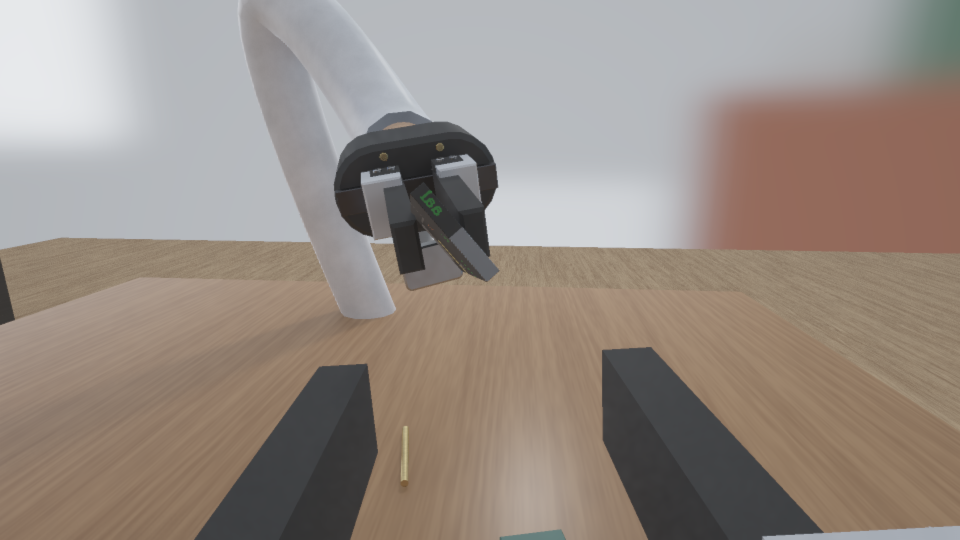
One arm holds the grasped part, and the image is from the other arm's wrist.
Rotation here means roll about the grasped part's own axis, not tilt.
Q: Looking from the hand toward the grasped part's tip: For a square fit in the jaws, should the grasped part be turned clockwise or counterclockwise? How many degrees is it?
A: counterclockwise, 30°
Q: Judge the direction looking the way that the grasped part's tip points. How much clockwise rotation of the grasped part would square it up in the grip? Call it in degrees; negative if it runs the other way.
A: -30
